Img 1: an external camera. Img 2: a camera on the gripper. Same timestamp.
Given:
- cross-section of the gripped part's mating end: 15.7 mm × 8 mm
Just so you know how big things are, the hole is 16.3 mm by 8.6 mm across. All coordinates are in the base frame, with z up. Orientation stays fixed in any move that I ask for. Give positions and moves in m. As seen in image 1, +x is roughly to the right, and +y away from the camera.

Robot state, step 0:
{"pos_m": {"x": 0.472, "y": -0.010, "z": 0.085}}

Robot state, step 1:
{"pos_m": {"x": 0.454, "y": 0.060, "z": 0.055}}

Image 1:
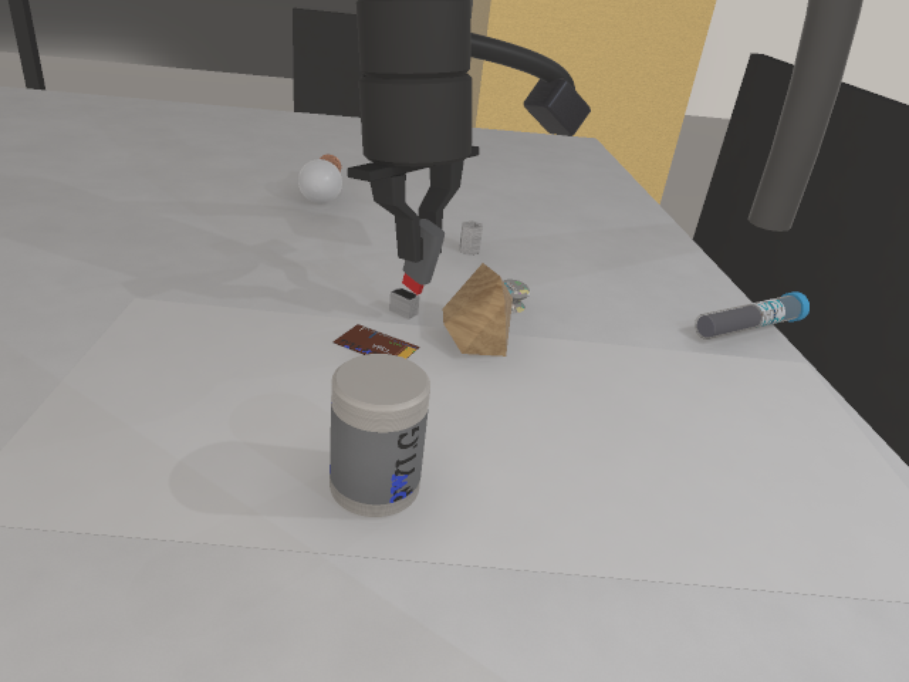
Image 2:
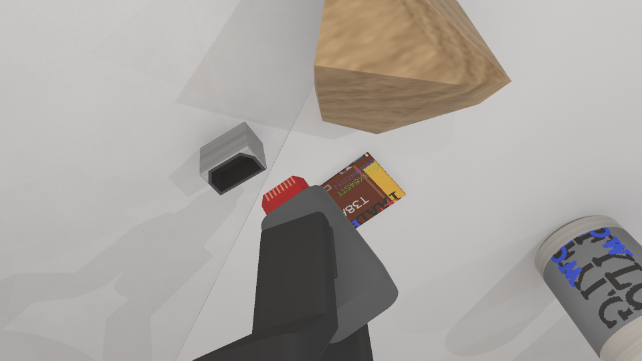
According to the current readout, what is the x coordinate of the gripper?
0.454
